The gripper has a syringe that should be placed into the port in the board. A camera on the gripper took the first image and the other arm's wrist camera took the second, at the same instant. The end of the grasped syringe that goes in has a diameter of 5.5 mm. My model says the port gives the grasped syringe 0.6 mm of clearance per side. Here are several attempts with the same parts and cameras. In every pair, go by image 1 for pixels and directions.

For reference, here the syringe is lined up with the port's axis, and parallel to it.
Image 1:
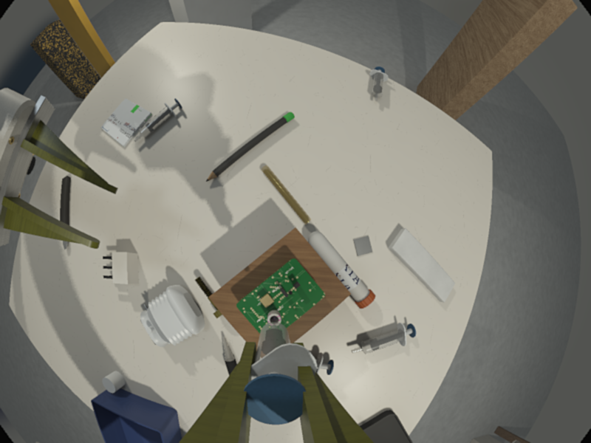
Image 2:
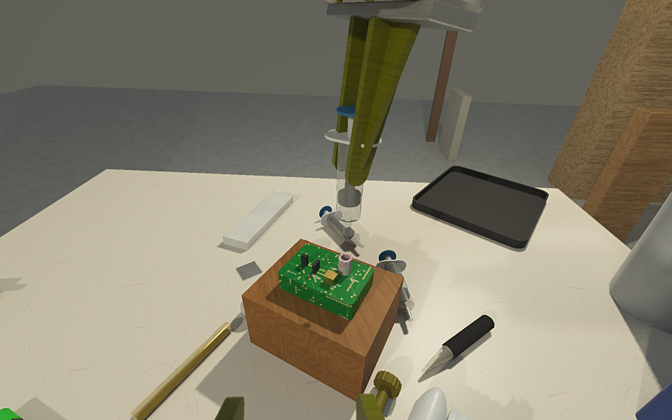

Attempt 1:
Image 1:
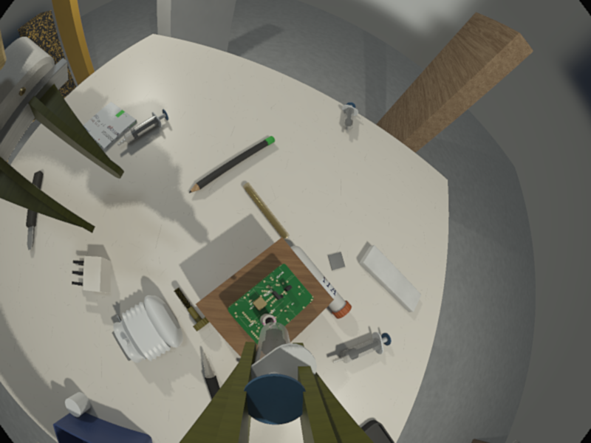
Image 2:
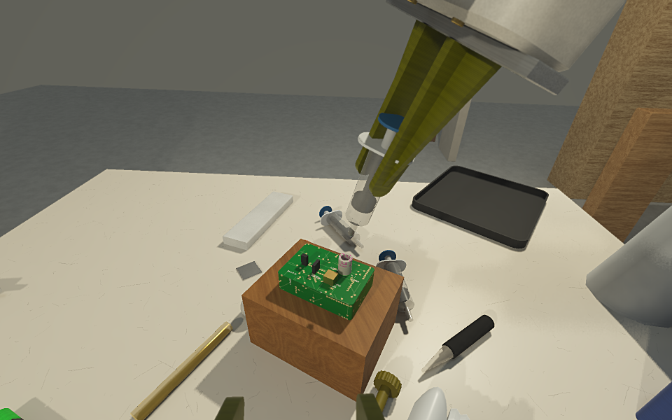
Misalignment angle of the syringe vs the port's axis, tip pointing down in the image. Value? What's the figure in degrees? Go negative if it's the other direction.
-9.3

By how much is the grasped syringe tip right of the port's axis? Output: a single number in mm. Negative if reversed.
-1

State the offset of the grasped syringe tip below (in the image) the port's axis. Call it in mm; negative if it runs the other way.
2
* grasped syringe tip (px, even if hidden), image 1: [274, 327]
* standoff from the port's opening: 22 mm

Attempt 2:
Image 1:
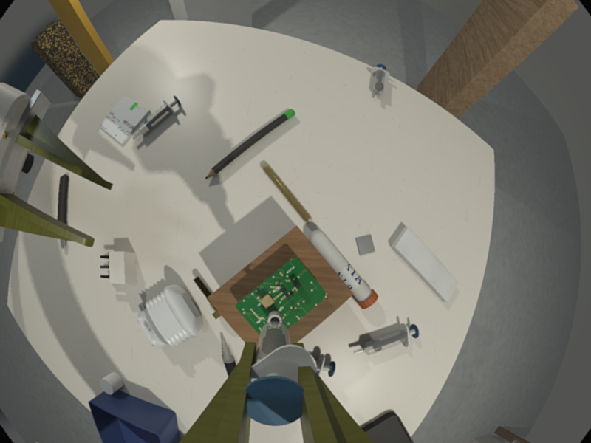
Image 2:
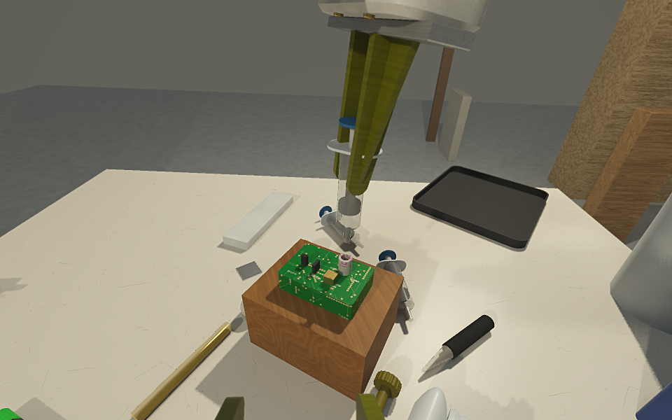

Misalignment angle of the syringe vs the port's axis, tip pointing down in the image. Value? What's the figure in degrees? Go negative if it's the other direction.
-1.0

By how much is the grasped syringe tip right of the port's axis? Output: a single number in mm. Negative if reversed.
0

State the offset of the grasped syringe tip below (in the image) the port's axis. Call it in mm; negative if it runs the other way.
0
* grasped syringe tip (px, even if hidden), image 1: [274, 326]
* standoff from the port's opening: 15 mm

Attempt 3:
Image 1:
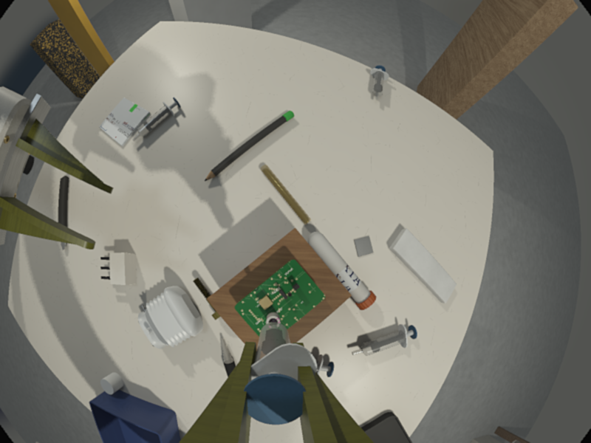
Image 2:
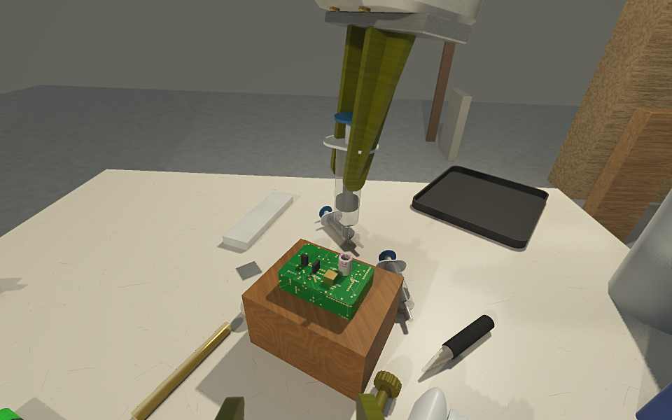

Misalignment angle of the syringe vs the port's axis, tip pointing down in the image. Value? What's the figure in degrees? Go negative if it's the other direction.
0.0

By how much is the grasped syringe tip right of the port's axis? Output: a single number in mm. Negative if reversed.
1

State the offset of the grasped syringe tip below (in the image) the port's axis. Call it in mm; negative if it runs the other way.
-1
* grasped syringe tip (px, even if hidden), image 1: [274, 327]
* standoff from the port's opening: 17 mm

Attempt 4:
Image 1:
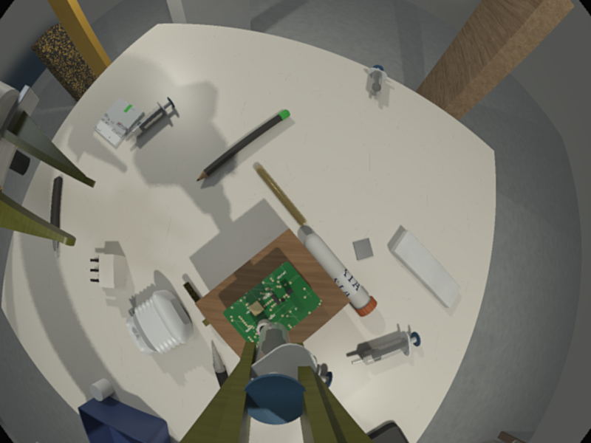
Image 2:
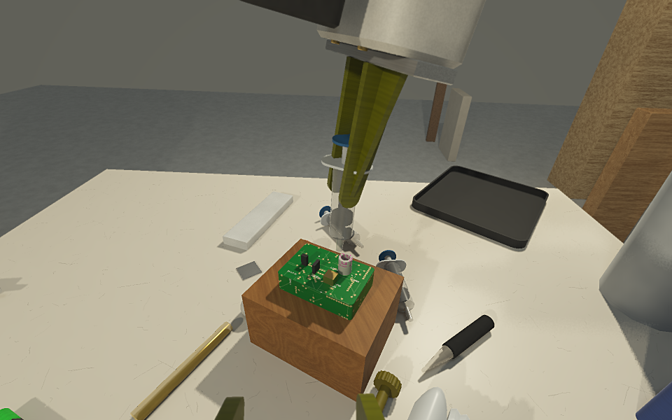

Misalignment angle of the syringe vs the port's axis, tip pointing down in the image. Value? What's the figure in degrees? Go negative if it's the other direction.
-1.9

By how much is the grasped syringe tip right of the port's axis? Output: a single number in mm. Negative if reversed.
7

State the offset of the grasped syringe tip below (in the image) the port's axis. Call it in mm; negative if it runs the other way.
-2
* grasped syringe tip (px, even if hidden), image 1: [274, 327]
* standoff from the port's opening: 2 mm
